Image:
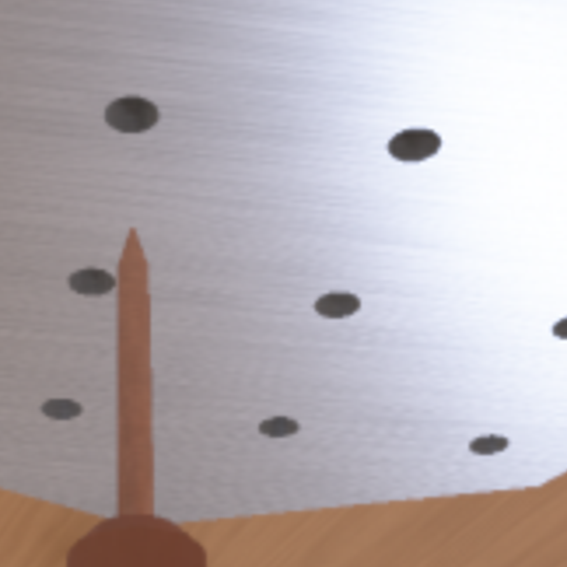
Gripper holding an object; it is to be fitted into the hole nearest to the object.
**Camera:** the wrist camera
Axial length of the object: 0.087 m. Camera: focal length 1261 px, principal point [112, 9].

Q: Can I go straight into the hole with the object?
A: Yes. It's lined up and straight, so push it straight in.
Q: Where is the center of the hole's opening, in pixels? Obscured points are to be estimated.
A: [131, 115]
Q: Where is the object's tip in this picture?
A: [132, 228]
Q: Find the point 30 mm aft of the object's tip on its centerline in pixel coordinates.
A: [136, 522]
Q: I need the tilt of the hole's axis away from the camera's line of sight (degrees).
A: 48°
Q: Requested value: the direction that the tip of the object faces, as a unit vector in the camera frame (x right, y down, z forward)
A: [0.00, -0.69, 0.73]
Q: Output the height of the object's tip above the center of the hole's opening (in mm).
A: 15.4 mm
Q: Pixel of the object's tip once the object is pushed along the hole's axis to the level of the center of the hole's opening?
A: [132, 114]
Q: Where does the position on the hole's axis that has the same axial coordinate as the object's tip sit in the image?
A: [132, 229]
